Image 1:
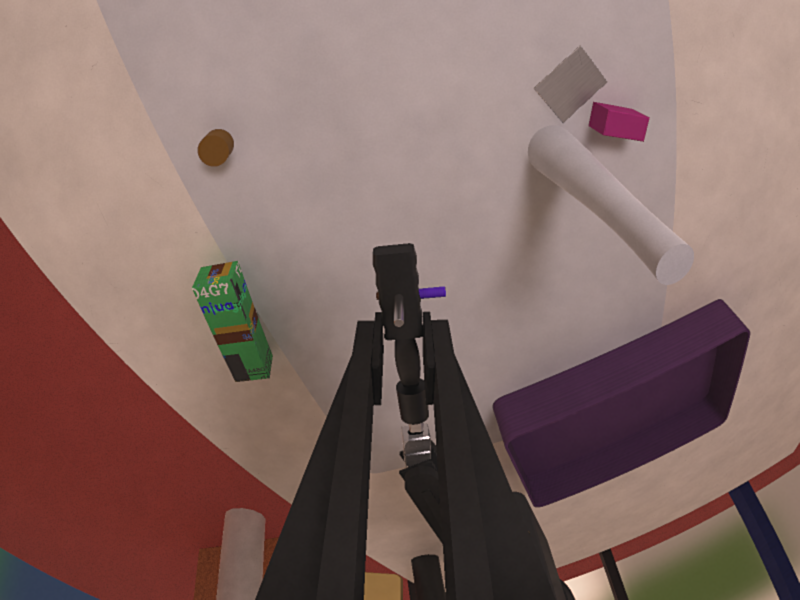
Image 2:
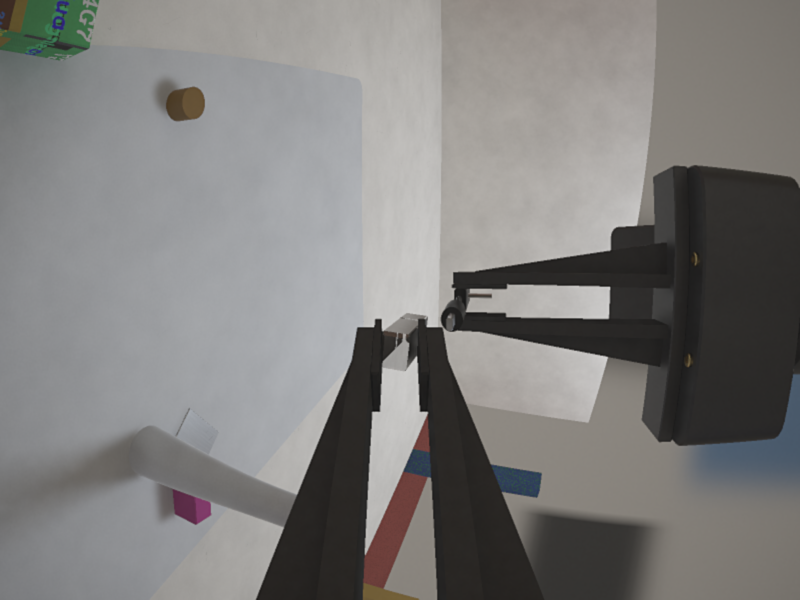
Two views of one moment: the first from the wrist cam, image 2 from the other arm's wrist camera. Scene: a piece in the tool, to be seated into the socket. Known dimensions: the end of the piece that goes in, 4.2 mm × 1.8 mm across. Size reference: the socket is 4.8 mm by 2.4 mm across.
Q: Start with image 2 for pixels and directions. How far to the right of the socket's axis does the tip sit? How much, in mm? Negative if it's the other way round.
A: 8.0

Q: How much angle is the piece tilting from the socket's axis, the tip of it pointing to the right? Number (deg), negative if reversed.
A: 1.0

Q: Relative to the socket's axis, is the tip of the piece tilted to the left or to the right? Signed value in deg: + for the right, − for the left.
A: 1.0

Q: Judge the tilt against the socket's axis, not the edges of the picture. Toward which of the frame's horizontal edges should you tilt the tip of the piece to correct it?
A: Toward the top edge

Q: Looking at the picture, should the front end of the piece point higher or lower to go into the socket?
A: higher

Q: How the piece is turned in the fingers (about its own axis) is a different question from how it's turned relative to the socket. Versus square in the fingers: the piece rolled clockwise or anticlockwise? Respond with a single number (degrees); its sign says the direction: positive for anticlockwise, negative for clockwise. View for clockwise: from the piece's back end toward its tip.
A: -0.1
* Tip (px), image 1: (416, 429)
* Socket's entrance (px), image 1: (415, 431)
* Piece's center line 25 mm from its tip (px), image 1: (408, 365)
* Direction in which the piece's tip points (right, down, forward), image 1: [0.11, 0.83, 0.54]
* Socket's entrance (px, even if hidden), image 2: (415, 329)
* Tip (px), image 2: (449, 324)
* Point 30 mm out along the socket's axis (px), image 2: (433, 310)
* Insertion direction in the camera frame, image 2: [-0.24, 0.15, -0.96]
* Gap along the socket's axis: 10.5 mm
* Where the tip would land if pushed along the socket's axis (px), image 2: (444, 332)
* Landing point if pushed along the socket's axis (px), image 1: (417, 451)
